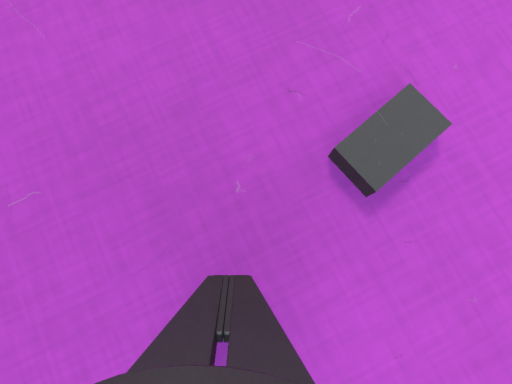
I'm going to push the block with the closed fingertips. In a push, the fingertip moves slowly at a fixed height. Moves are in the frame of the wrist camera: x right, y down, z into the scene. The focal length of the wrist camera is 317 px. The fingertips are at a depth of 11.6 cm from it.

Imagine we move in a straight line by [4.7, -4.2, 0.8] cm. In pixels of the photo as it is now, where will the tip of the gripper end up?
[351, 164]

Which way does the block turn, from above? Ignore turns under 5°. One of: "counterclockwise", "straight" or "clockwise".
straight
